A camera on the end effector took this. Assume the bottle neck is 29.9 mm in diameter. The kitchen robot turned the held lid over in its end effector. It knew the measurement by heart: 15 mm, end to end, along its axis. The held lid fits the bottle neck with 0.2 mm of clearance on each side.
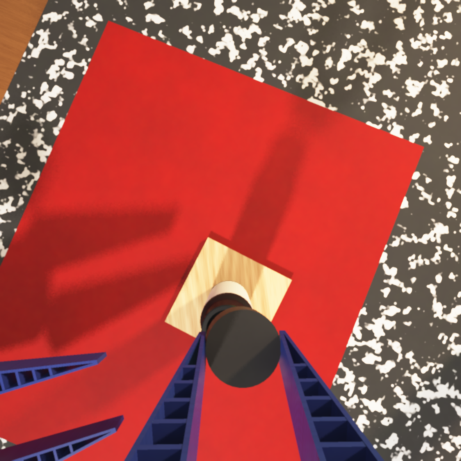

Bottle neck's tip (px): (227, 331)
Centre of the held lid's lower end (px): (240, 341)
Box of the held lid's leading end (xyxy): [205, 306, 274, 377]
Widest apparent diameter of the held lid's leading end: 72 px
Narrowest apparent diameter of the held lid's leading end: 69 px
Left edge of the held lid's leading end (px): (205, 342)
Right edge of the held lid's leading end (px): (274, 341)
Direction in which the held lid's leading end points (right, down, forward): [-0.08, 0.11, 0.99]
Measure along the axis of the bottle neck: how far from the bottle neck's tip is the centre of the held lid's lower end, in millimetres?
Hard to tell from nearly end-on: probably 17 to 39 mm. A side view would help.
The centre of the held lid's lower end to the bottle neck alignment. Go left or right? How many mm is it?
Left, 6.6 mm
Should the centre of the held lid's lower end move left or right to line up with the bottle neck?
Left
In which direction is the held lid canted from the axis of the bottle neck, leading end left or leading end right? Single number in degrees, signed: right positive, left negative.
-5
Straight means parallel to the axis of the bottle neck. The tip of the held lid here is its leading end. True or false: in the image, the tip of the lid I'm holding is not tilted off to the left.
False
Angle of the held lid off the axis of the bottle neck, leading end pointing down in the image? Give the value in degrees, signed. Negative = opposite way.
4
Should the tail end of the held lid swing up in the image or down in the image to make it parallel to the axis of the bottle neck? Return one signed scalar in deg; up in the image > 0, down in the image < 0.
-4
